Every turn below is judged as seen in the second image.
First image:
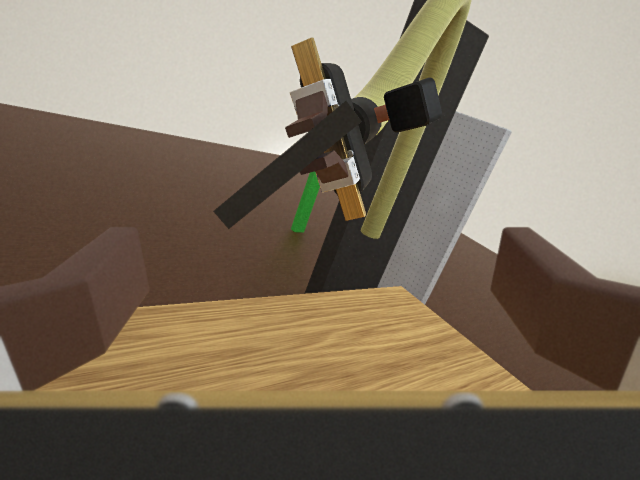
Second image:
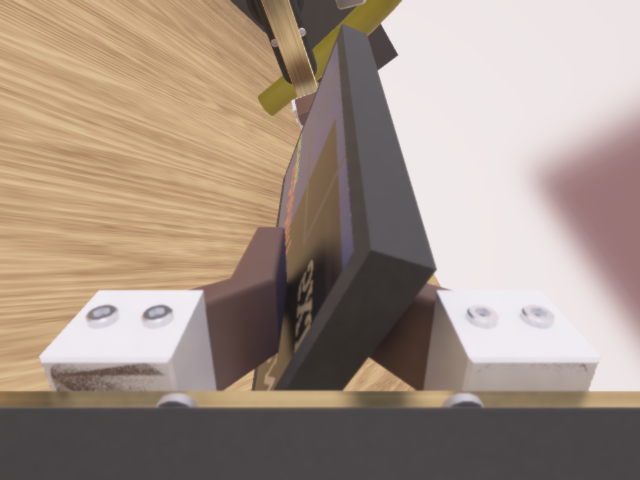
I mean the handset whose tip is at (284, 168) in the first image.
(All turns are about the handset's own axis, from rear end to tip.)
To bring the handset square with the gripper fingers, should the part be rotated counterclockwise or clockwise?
counterclockwise
